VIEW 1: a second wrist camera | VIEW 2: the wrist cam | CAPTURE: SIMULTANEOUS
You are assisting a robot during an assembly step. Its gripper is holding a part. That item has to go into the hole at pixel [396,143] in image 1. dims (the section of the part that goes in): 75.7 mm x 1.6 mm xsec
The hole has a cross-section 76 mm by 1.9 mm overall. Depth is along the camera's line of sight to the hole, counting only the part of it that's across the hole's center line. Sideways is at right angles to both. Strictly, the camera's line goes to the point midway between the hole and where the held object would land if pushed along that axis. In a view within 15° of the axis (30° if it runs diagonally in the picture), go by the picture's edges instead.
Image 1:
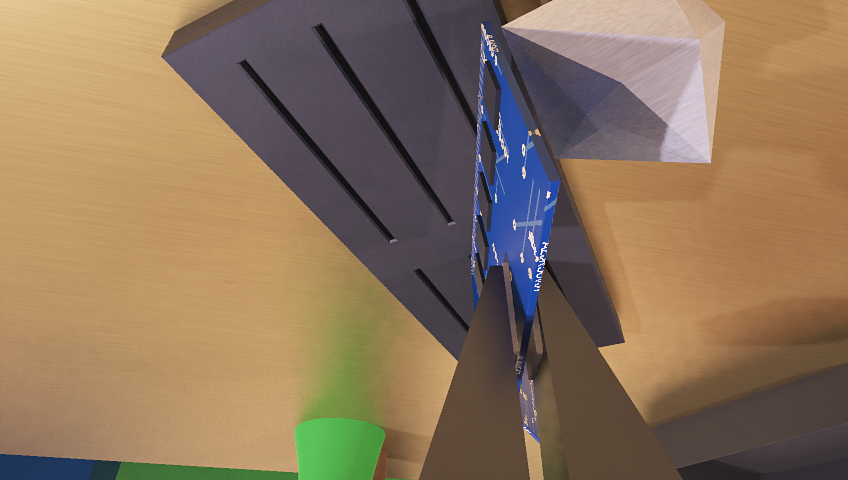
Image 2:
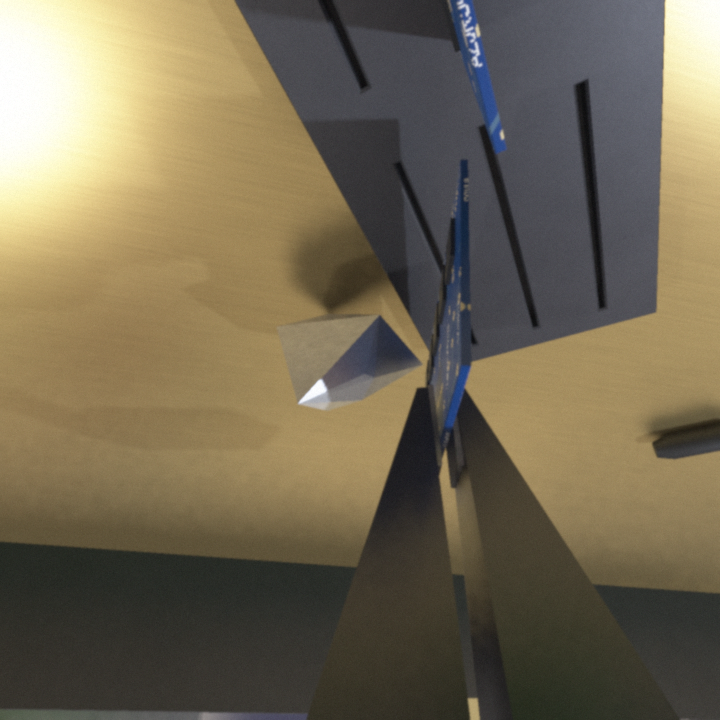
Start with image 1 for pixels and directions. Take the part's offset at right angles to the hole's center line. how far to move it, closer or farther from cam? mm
farther, 2.2 mm
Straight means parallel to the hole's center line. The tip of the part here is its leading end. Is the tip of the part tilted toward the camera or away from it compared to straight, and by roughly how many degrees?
Away from the camera, 6.1°
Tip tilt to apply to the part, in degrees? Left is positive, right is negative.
-6.3°
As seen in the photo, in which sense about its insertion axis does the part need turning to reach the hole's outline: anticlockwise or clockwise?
anticlockwise
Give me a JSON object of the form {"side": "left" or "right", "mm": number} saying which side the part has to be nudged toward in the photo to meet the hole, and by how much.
{"side": "left", "mm": 21.6}
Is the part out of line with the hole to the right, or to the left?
right
